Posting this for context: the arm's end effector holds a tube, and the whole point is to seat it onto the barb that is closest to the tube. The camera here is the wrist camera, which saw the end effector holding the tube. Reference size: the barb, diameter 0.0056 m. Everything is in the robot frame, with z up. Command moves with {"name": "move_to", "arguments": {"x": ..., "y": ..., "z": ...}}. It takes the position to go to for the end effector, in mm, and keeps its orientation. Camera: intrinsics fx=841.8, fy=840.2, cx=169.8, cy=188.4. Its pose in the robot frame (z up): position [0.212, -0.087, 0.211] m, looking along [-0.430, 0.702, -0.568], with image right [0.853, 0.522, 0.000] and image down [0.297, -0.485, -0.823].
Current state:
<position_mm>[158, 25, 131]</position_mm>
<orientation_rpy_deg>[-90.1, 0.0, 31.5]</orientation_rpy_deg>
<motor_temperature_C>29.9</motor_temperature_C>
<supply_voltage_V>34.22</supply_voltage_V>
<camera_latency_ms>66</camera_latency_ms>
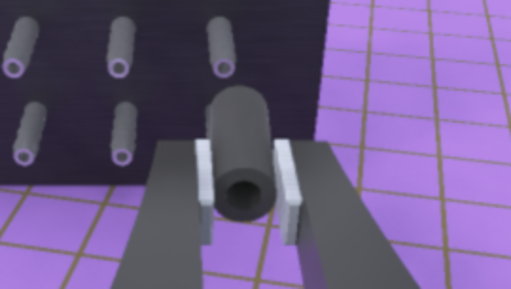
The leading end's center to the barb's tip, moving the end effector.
{"name": "move_to", "arguments": {"x": 147, "y": 40, "z": 131}}

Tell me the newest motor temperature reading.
29.9 C
